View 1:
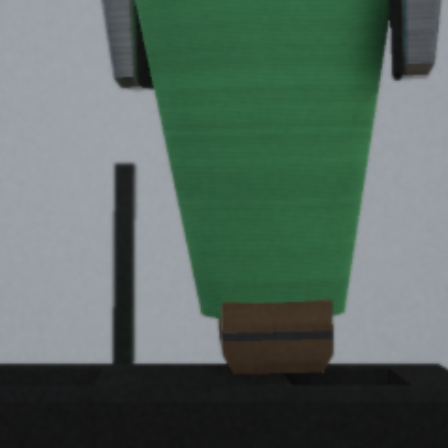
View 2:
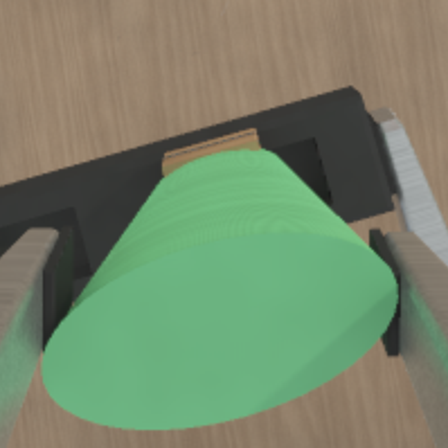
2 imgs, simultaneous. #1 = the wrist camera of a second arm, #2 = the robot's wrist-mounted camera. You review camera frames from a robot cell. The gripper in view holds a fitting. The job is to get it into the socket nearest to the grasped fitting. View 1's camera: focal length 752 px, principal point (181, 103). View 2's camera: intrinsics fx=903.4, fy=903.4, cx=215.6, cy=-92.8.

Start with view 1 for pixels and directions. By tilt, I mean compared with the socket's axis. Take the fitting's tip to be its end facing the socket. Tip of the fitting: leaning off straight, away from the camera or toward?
Away
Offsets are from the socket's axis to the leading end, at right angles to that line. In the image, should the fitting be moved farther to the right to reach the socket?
Yes
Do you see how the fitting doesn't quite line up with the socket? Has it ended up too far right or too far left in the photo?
It's ended up too far left.
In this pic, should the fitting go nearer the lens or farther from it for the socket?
Nearer
